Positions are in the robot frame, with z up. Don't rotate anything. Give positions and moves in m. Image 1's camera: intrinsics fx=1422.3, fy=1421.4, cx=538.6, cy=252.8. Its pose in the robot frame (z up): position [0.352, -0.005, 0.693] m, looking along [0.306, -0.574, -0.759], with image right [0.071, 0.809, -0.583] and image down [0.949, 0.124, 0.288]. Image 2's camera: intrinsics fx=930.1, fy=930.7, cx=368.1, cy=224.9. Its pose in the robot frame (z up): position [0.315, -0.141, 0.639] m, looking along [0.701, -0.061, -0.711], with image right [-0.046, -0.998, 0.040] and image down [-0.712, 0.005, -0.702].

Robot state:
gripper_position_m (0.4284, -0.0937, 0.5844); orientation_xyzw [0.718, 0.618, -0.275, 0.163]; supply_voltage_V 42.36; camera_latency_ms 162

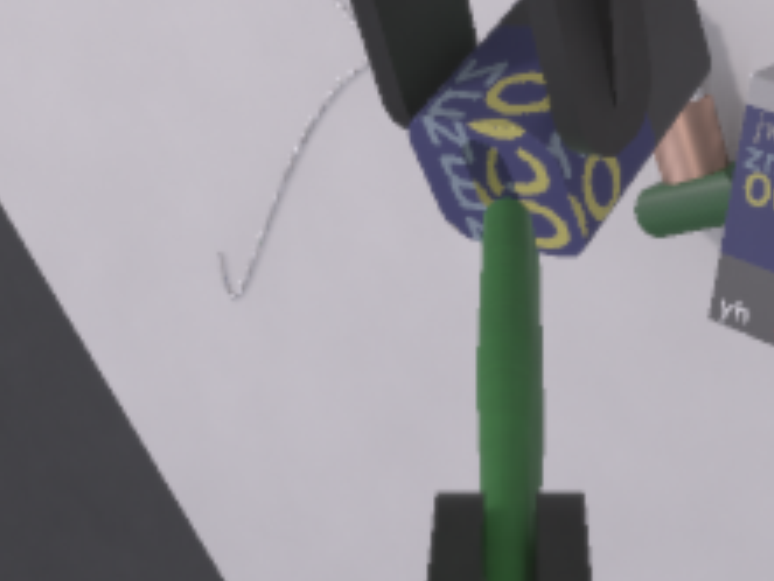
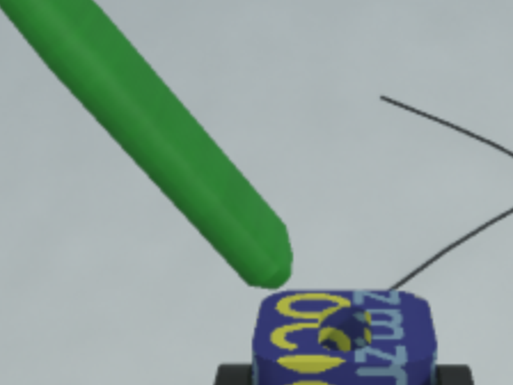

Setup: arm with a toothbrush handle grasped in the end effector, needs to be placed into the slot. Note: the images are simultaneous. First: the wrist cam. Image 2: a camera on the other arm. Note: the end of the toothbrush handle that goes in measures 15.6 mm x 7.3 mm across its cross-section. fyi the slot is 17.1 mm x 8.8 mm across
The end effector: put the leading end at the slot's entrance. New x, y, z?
(0.4237, -0.1040, 0.5754)
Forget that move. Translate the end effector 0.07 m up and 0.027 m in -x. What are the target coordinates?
(0.4014, -0.0937, 0.6544)
